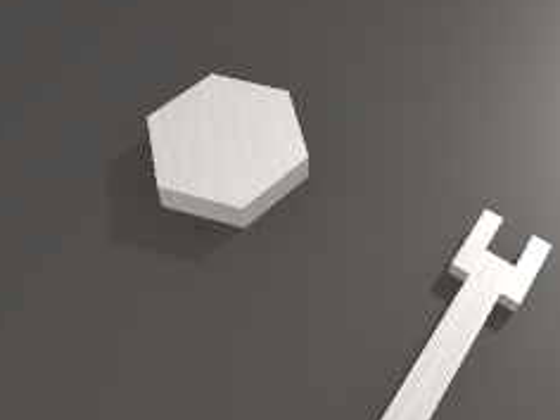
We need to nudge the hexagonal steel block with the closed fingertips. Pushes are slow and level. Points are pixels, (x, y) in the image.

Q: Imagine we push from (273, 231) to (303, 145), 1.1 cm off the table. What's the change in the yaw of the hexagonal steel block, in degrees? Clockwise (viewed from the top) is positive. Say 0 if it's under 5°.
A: -21
